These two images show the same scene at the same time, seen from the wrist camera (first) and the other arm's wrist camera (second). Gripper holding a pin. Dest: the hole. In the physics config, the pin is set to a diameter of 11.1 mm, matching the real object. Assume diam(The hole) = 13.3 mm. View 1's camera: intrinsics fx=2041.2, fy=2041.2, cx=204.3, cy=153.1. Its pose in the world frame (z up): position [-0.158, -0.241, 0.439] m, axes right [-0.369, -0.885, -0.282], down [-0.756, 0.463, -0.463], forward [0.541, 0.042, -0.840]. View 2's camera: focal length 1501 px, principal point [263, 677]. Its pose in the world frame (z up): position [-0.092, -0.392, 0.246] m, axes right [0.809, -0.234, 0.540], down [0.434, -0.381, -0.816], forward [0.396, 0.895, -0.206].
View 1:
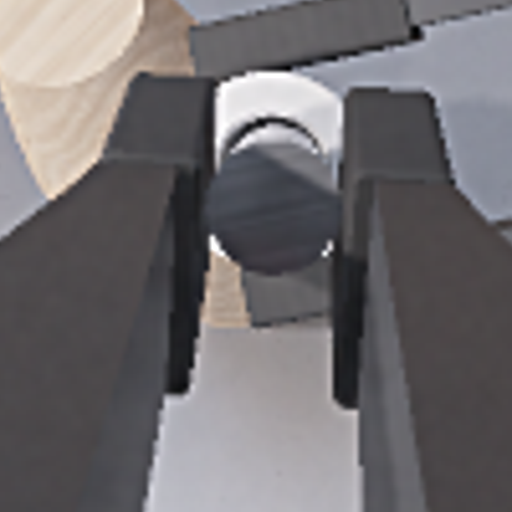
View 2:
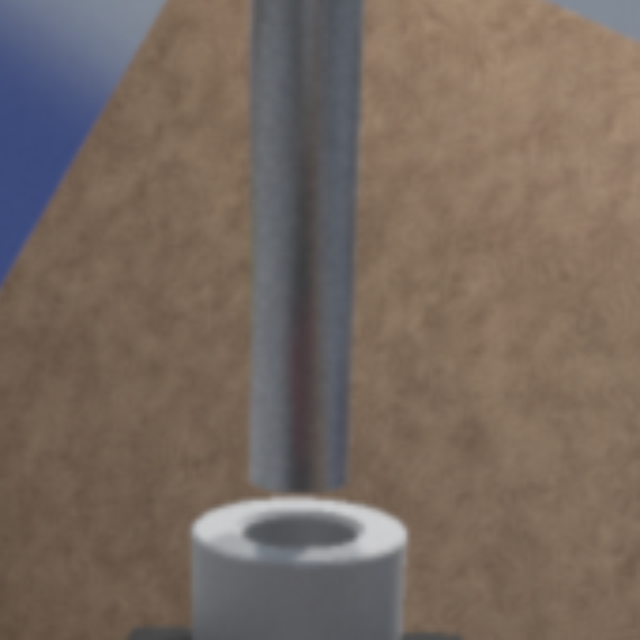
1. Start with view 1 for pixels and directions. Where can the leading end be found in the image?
[276, 172]
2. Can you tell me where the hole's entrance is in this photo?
[272, 170]
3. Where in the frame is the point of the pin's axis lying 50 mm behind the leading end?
[274, 192]
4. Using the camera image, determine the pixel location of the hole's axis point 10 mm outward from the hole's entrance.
[271, 173]
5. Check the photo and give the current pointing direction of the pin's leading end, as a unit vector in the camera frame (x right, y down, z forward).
[0.04, -0.03, 1.00]
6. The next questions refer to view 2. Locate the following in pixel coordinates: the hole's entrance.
[299, 528]
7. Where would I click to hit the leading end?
[299, 479]
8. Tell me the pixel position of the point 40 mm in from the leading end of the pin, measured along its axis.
[306, 90]
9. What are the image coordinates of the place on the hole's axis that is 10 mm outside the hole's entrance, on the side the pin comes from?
[301, 440]
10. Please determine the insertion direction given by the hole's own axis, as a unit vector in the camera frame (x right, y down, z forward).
[-0.01, 0.92, 0.39]
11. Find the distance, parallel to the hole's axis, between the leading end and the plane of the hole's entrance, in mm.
5.7 mm
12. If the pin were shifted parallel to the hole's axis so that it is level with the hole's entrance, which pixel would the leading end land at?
[298, 529]
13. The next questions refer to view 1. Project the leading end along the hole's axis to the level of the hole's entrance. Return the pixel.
[276, 171]
